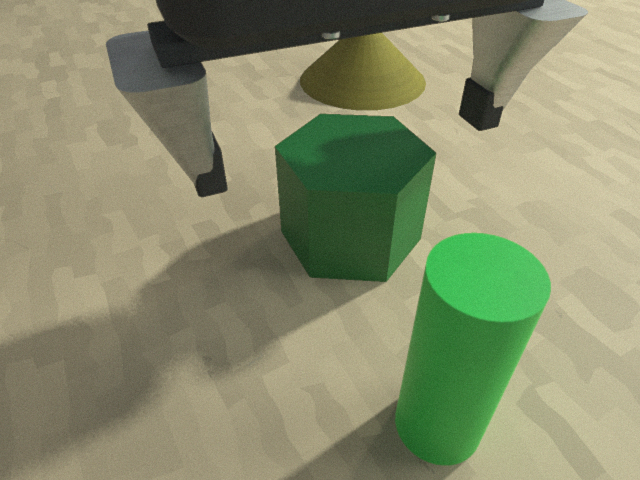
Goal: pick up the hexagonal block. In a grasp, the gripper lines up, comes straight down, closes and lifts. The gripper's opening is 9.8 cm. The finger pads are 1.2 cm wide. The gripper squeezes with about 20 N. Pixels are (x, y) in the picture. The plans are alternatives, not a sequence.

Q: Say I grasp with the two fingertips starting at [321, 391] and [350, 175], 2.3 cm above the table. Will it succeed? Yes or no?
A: No

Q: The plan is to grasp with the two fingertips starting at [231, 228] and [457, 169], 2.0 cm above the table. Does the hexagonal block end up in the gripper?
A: Yes

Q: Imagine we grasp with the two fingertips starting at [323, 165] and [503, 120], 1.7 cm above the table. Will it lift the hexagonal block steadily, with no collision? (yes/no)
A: no

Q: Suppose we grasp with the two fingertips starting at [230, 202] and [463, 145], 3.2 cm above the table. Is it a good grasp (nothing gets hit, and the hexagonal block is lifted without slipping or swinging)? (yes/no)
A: yes

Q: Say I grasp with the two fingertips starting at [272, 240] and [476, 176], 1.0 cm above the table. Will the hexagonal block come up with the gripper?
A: Yes

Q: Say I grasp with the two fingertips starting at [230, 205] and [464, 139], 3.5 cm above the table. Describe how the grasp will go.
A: It's held firmly, and lifts cleanly.

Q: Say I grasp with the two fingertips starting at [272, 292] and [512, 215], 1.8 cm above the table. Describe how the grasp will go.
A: It slips out as the fingers close.

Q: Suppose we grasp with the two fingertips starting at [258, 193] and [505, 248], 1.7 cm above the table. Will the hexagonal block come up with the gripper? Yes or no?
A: Yes

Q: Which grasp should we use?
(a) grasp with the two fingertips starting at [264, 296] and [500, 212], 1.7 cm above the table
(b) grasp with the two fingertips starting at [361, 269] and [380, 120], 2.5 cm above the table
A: (b)
